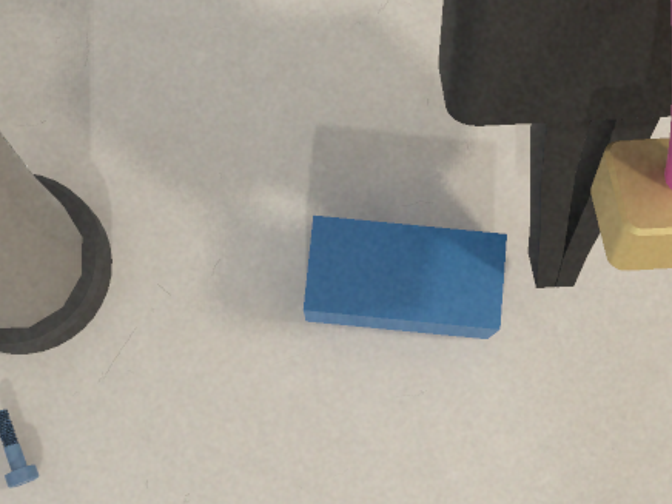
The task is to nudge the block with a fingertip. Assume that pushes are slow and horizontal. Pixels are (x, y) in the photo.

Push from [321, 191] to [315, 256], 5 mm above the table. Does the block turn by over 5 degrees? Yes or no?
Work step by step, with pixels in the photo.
In the photo, it goes mostly down.
The center of mass is at [403, 279]. Projected to the push's height, it's at [401, 284].
The push's line passes left of the center of mass.
Pushing down, left of the center of mass, turns it counterclockwise.
Answer: Yes
